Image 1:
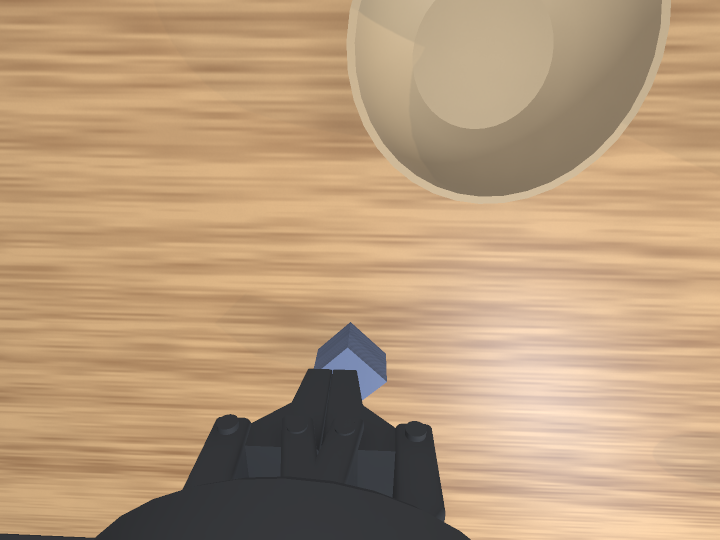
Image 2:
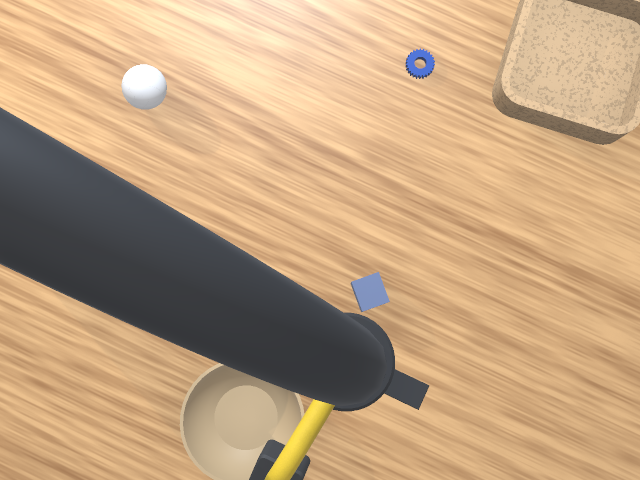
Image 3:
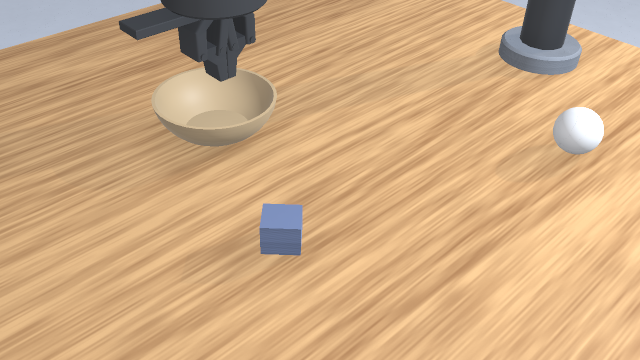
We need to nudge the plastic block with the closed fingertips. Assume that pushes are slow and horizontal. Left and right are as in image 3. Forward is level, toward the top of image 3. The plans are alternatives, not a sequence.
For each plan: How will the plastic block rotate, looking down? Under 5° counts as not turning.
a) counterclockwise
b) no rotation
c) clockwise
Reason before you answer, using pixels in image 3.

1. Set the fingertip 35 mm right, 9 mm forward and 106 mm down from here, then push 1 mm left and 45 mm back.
Center of mass: (281, 229)
Path: (274, 186) to (270, 223)
Looking along the push, its line passes 10 mm right of the center of mass.
Pushing on the right turns it counterclockwise.
Answer: a

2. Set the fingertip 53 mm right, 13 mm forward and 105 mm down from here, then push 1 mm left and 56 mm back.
Center of mass: (281, 229)
Path: (296, 183) to (292, 229)
Looking along the push, its line passes 8 mm left of the center of mass.
Pushing on the left turns it clockwise.
Answer: c

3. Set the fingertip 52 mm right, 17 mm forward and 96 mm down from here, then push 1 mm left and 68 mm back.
Center of mass: (281, 229)
Path: (295, 171) to (291, 226)
Looking along the push, its line passes 7 mm left of the center of mass.
Pushing on the left turns it clockwise.
Answer: c

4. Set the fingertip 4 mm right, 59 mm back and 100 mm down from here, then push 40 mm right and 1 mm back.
Center of mass: (281, 229)
Path: (225, 237) to (281, 239)
Looking along the push, its line passes 13 mm right of the center of mass.
Pushing on the right turns it counterclockwise.
Answer: a

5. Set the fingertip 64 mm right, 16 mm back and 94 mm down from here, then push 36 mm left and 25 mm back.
Center of mass: (281, 229)
Path: (309, 195) to (260, 215)
Looking along the push, its line passes 14 mm right of the center of mass.
Pushing on the right turns it counterclockwise.
Answer: a

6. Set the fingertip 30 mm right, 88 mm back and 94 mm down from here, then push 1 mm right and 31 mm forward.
Center of mass: (281, 229)
Path: (258, 261) to (263, 230)
Looking along the push, its line passes 13 mm left of the center of mass.
Pushing on the left turns it clockwise.
Answer: c
